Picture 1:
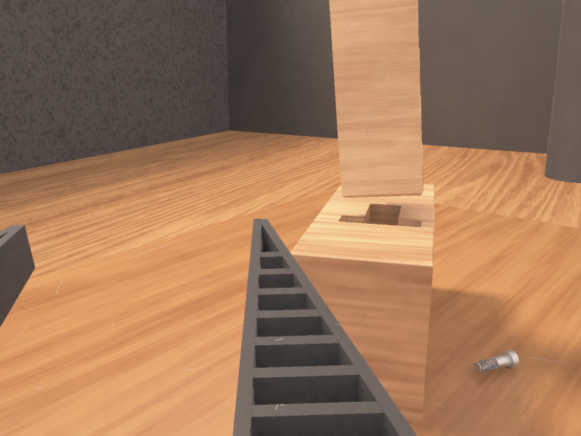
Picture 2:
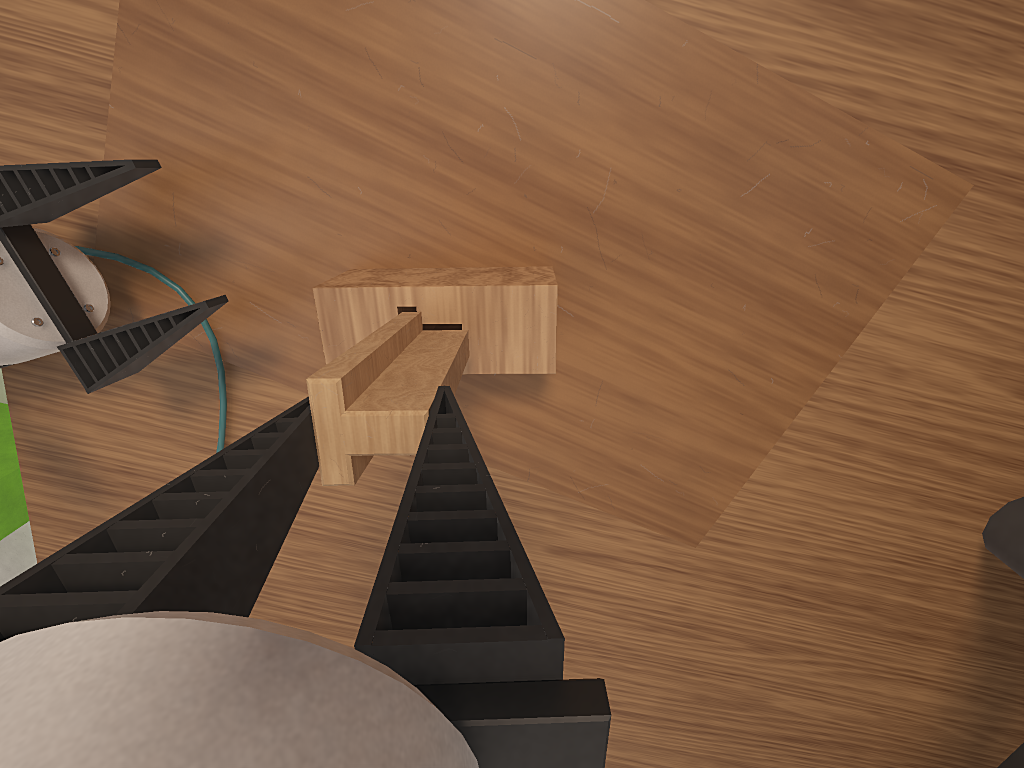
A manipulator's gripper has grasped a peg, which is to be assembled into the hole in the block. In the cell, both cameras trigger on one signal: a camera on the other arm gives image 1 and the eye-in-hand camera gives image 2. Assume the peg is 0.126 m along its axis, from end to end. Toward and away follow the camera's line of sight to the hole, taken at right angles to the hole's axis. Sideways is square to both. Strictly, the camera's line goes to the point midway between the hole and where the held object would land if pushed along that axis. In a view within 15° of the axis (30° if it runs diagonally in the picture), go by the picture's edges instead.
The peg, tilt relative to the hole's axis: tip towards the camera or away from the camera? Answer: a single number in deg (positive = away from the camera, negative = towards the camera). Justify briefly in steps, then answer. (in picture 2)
Tip at [437, 343]
50 mm back along its center line: [419, 367]
If it were straight, that would be at [418, 377]
The difference has a component of 9.1 px towards the camera
At about 2.02 px/mm, that's 9.1 / 2.02 = 4.5 mm
Its rear end leans asin(4.5 / 50) = 5° that way, so its tip points away from the camera
So: 5

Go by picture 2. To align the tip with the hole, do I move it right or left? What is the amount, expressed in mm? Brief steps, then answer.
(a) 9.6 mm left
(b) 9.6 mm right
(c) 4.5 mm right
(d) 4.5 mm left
Tip at [437, 343], hole at [431, 336]
Gap along the axis ≈ 10.4 mm
Pushed straight in, it lands at [440, 337]
Its miss has a component of 8.0 px right
Scale that way ≈ 1.79 px/mm
Offset = 8.0 / 1.79 = 4.5 mm
So: d
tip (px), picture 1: [385, 189]
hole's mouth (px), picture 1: [382, 213]
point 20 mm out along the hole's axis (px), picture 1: [384, 170]
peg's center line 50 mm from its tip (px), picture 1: [380, 78]
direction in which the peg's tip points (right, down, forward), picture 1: [0.08, 0.97, 0.23]
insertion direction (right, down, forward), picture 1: [0.00, 0.96, 0.27]
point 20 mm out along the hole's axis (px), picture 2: [424, 348]
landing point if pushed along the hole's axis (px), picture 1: [384, 211]
